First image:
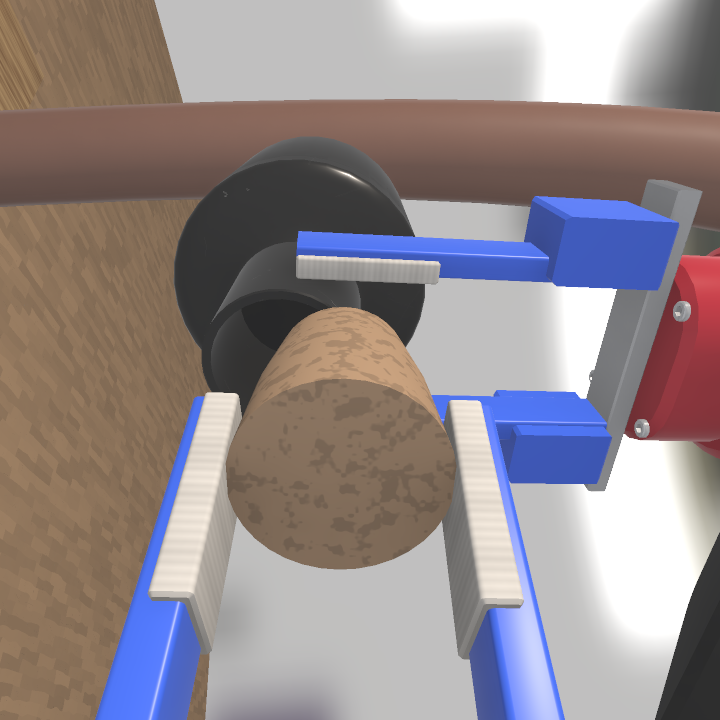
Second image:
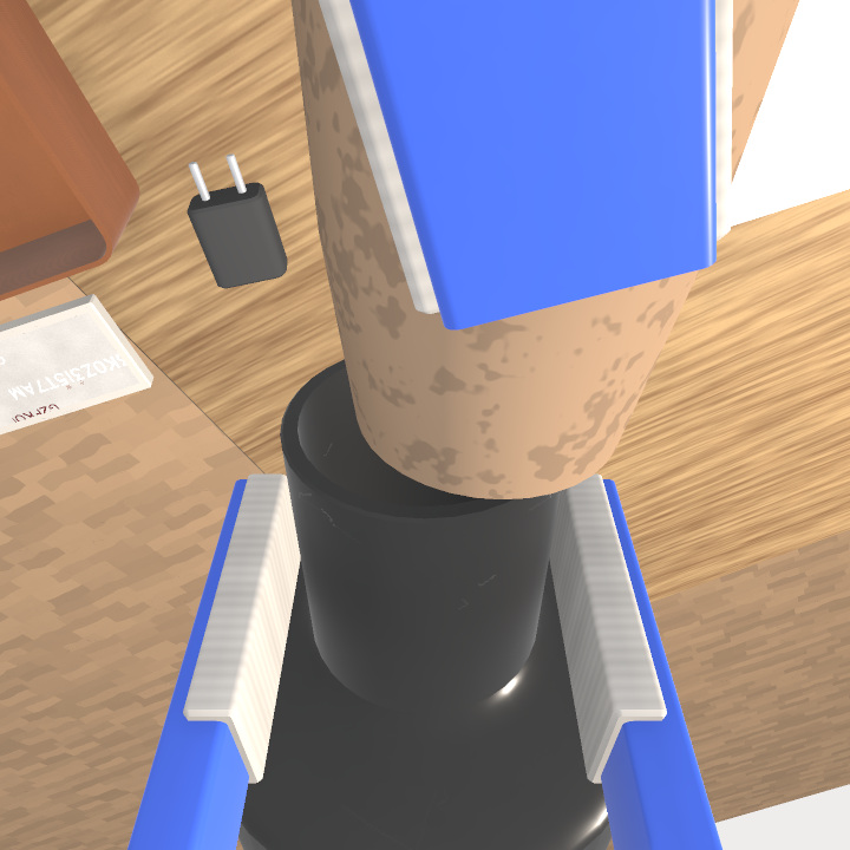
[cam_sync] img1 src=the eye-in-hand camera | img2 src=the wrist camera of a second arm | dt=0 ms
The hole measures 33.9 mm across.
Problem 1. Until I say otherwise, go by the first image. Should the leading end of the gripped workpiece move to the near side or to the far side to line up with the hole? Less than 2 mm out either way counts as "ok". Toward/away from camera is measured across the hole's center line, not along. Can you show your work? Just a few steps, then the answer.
The first image: leading end at [342, 368], hole at [282, 365]
The second image: leading end at [487, 407], hole at [424, 416]
Let g be the gap along the axis, d the offset away from the first image's camera, and s the offset to the right in the first image
s ≈ 13.6 mm
In the first image it looks -2.6 mm out along the axis: 0.47 g + 0.88 d - 0.09 s = -2.6
In the second image it looks 1.0 mm out along the axis: 0.8 g + 0.06 d - 0.6 s = 1.0
Solving: g = 12.0 mm, d = -8.0 mm
Answer: far side

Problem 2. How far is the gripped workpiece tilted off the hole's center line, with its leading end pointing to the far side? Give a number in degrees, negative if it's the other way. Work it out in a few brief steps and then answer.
If it were straight, the gripped workpiece would be seen about 27° from end-on
It's seen about 25° from end-on
Its rear end leans 27 - 25 = 2° to the near side, so its leading end points to the far side
Answer: 2

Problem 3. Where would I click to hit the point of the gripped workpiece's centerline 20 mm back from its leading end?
[342, 414]

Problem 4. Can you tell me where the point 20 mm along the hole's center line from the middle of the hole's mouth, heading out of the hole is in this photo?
[271, 409]

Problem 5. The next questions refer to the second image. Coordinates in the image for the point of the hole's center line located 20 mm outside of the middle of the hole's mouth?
[424, 279]

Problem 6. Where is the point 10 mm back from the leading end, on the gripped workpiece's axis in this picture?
[496, 324]

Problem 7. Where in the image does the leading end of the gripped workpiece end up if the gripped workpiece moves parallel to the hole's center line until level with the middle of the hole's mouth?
[481, 490]

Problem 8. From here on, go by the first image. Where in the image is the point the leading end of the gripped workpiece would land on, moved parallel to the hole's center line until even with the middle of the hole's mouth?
[343, 344]

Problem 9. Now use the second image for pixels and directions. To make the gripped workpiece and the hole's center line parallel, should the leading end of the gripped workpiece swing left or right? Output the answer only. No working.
right
